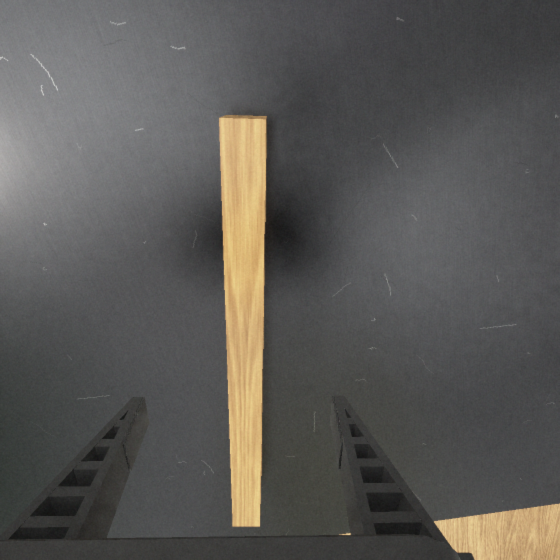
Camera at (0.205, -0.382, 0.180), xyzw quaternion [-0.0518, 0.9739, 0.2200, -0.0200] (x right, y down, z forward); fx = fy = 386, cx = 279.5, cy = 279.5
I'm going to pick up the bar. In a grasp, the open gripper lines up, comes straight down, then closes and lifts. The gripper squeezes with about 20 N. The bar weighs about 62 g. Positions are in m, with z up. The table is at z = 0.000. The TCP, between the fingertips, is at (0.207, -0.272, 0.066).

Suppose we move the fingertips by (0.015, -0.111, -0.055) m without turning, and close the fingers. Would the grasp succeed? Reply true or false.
false
